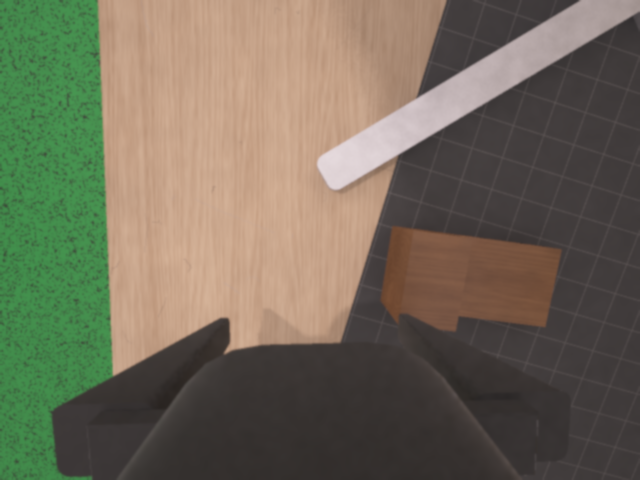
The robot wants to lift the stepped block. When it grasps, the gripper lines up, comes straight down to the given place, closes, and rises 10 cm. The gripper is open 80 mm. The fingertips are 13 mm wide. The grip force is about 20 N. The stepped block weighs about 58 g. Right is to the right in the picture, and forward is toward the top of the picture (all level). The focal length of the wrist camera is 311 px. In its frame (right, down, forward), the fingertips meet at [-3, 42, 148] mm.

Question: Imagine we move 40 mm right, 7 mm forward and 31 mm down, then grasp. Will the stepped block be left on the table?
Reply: No

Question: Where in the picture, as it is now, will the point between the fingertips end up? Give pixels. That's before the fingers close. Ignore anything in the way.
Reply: [383, 296]

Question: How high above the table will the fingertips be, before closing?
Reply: 16 mm

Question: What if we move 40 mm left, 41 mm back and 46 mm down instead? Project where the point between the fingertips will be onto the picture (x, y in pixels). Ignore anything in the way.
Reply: [251, 363]

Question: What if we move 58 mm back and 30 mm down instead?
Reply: [314, 403]

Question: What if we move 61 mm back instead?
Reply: [314, 446]

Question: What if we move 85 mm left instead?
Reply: [134, 329]
